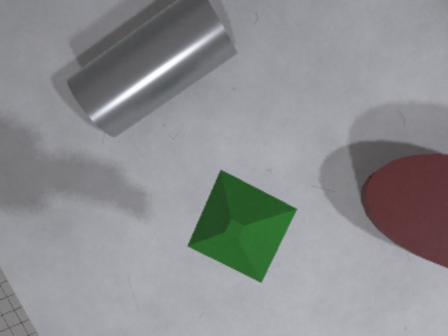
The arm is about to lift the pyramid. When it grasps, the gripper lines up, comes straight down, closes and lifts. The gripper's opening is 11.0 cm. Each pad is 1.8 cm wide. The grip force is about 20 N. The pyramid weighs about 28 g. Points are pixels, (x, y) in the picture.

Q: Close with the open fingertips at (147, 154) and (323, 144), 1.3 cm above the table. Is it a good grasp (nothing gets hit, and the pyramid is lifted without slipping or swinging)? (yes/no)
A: no
